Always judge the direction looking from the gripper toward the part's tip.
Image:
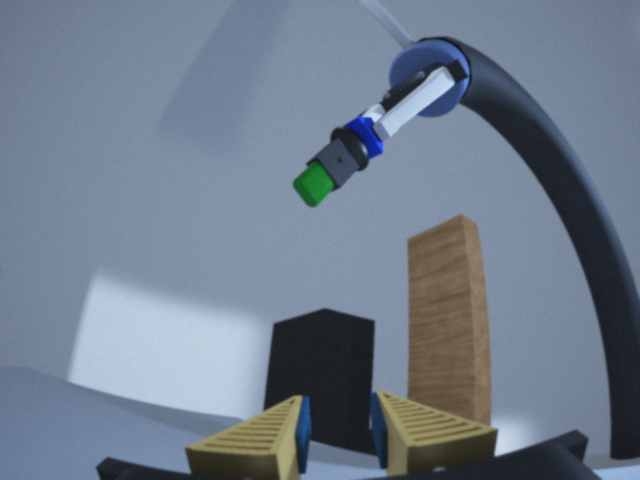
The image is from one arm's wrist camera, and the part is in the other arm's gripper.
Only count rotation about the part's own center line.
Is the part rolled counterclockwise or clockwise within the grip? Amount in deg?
0°
